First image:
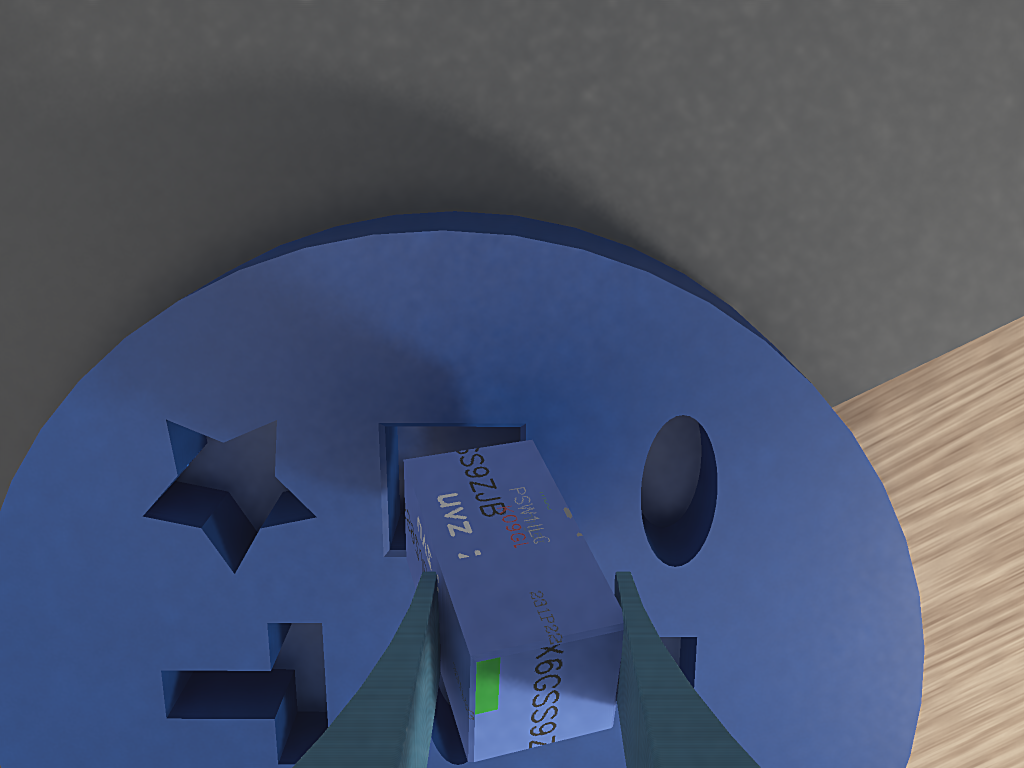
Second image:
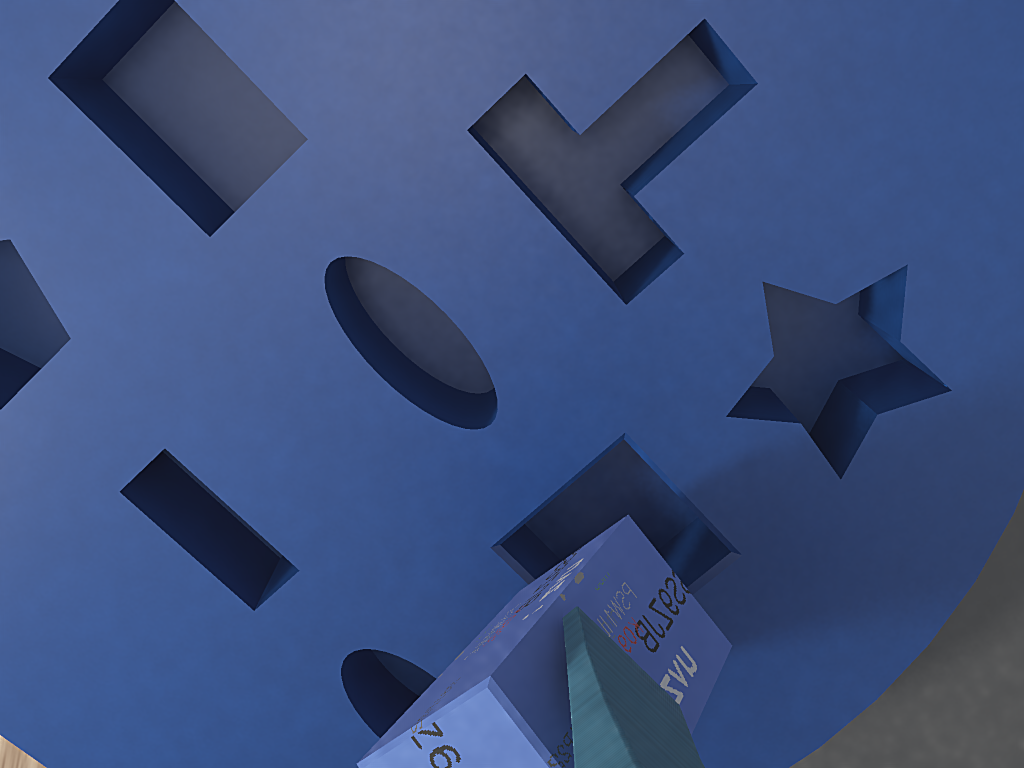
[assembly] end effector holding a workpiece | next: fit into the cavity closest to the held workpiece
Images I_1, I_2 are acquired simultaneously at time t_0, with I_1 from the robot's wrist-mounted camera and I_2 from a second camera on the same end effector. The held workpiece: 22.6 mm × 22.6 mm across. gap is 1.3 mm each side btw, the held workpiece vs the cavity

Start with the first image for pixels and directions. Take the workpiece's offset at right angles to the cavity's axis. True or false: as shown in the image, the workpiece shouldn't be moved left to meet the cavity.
False
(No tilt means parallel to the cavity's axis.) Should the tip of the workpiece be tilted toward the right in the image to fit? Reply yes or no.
yes
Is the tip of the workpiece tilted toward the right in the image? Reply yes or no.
no
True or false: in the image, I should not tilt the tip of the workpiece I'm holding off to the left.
True
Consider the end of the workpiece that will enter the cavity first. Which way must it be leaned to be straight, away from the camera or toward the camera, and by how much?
Away from the camera, 14.7°
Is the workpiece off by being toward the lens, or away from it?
Toward the lens, 4 mm.
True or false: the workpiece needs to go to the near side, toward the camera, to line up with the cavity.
False
